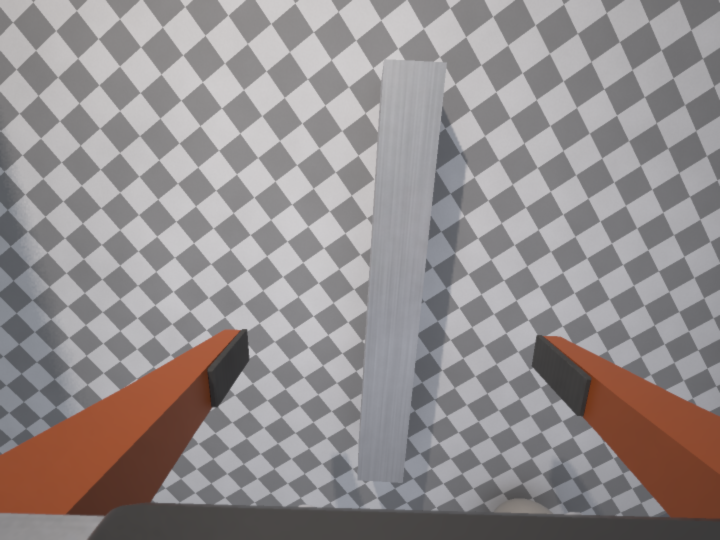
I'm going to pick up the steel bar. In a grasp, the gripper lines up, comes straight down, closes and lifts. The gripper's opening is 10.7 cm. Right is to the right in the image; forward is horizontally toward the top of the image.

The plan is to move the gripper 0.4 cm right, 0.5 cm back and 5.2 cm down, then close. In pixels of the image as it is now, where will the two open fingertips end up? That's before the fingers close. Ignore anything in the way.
(289, 307) and (491, 311)

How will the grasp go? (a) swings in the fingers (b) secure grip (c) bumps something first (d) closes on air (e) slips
b
